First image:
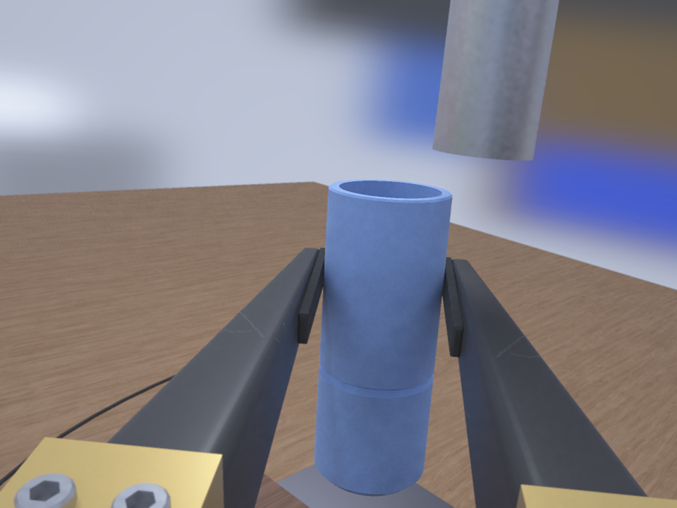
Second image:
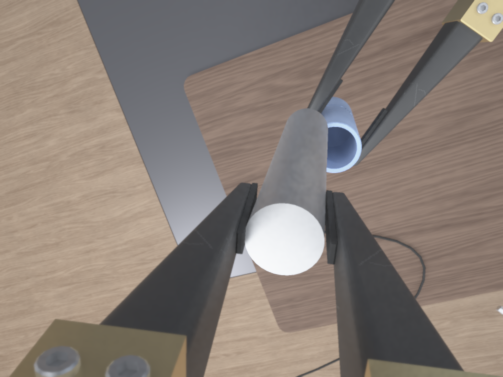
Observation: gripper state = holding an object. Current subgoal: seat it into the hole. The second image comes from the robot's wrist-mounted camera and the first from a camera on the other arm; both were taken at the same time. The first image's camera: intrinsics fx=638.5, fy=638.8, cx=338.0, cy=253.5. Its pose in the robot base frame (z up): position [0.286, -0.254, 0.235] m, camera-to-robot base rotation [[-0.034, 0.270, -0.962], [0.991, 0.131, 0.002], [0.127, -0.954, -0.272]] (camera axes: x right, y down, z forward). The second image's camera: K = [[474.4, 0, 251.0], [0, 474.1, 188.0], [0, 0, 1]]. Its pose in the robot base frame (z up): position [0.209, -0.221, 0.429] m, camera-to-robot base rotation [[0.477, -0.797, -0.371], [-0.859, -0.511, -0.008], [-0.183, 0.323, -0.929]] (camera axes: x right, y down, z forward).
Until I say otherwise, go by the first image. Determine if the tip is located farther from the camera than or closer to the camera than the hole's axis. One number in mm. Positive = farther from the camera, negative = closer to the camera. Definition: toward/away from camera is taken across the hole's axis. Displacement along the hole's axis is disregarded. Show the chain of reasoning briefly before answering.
The first image: tip at (481, 153), hole at (390, 188)
The second image: tip at (306, 129), hole at (334, 148)
Let g be the gap along the axis, d the offset away from the first image's camera, and s the offset to the right in the first image
s ≈ 16.7 mm
In the first image it looks 7.8 mm out along the axis: 0.99 g + 0.16 d - 0.01 s = 7.8
In the second image it looks -11.0 mm across the axis (right is positive): -0.72 d - 0.7 s = -11.0
Solving: g = 8.2 mm, d = -1.0 mm
Answer: -1.0

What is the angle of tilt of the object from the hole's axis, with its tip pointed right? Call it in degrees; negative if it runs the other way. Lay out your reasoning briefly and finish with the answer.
Tip at (481, 153)
20 mm back along its center line: (497, 42)
If it were straight, that would be at (494, 41)
The difference has a component of 3.2 px right
At about 5.68 px/mm, that's 3.2 / 5.68 = 0.6 mm
Its tail end leans asin(0.6 / 20) = 2° that way, so its tip points left
Answer: -2

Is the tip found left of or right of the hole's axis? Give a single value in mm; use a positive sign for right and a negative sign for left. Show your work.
Tip at (481, 153), hole at (390, 188)
Gap along the axis ≈ 8.2 mm
Pushed straight in, it lands at (476, 196)
Its miss has a component of 86.9 px right
Scale that way ≈ 5.21 px/mm
Offset = 86.9 / 5.21 = 16.7 mm
Answer: +16.7

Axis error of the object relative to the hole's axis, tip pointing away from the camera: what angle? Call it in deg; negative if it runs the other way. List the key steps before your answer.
Tip at (481, 153)
20 mm back along its center line: (497, 42)
If it were straight, that would be at (494, 41)
The difference has a component of 0.1 px farther from the camera
At about 0.58 px/mm, that's 0.1 / 0.58 = 0.2 mm
Its tail end leans asin(0.2 / 20) = 1° that way, so its tip points closer to the camera
Answer: -1
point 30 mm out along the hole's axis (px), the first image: (403, 27)
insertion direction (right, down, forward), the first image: [-0.06, 0.96, 0.26]
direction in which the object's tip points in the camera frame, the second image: [0.16, -0.36, 0.92]
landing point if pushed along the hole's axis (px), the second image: (306, 124)
